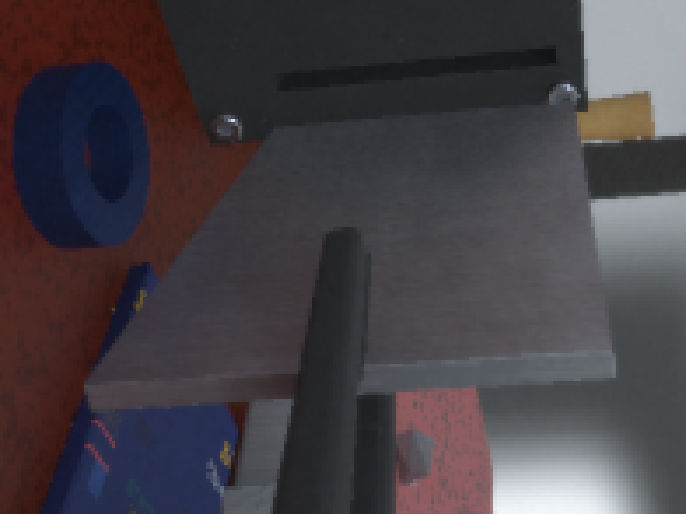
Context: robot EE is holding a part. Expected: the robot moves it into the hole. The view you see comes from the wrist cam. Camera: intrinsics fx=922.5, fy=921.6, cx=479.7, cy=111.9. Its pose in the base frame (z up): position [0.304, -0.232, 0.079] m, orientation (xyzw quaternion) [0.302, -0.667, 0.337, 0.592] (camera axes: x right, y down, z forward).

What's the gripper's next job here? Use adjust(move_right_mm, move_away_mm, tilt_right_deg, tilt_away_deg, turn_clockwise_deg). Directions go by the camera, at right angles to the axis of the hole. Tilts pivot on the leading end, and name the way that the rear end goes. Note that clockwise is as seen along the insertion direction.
adjust(-3.2, 0.1, 4, 16, 0)
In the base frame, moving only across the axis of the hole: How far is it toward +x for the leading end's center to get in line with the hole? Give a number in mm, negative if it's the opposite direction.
1
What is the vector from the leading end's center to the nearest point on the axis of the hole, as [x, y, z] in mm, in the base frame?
[0.6, 0.0, -3.1]
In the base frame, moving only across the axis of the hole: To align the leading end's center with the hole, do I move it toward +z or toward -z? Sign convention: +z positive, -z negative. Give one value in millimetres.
-3
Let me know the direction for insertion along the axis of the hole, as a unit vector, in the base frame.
[0.00, -1.00, 0.00]
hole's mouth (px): [413, 70]
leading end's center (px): [423, 122]
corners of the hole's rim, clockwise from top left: [272, 75], [554, 48], [556, 65], [277, 92]
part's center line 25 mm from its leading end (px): [408, 171]
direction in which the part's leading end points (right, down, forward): [0.05, -0.33, 0.94]
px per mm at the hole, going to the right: 4.7
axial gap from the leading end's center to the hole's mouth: 18 mm
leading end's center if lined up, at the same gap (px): [407, 121]
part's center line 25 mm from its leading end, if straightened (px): [416, 207]
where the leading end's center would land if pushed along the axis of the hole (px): [428, 71]
